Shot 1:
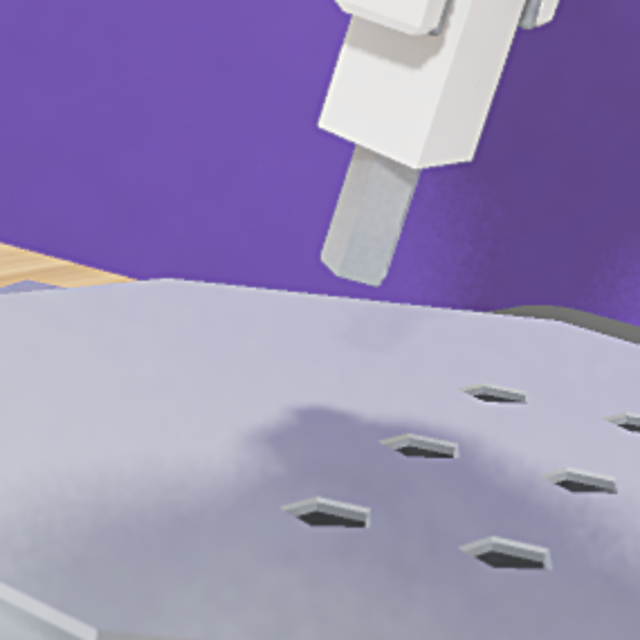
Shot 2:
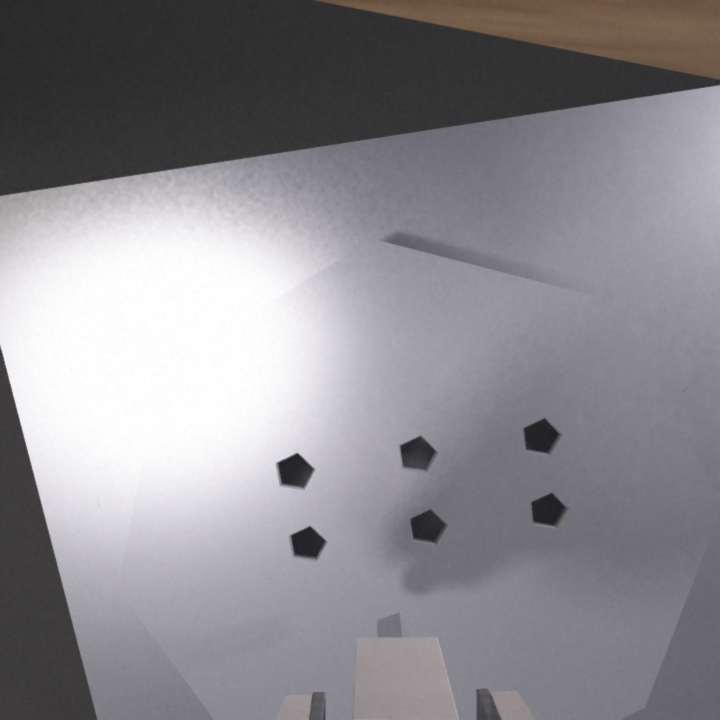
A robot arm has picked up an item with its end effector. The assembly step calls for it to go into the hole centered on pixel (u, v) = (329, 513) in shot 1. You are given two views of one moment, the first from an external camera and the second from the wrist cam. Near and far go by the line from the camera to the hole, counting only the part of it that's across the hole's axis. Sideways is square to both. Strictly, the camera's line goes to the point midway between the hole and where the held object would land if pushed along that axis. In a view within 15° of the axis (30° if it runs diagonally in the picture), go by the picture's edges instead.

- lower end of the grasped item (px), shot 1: (354, 272)
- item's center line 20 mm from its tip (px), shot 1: (397, 140)
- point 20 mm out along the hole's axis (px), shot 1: (348, 353)
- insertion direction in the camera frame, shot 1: [-0.13, 0.96, 0.26]
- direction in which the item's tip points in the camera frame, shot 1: [-0.31, 0.89, 0.32]
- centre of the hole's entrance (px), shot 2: (548, 511)
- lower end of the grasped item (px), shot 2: (393, 630)
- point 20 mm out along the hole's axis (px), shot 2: (576, 546)
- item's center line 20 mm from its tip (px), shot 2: (397, 674)
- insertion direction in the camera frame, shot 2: [0.00, -0.16, 0.99]
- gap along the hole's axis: 19.0 mm
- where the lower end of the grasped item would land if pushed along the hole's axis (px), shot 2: (389, 587)
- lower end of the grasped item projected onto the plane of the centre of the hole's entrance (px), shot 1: (338, 401)

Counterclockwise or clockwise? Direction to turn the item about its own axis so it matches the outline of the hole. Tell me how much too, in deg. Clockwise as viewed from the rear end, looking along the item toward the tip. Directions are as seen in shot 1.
counterclockwise, 7 deg

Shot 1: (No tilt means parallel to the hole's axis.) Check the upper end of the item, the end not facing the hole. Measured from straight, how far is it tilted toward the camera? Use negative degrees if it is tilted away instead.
4°

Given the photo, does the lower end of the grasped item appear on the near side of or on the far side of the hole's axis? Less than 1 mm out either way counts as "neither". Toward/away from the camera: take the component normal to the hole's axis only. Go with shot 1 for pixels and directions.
far side

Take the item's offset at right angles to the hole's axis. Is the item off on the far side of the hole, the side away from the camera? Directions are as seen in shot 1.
Yes

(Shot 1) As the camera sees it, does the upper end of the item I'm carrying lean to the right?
Yes
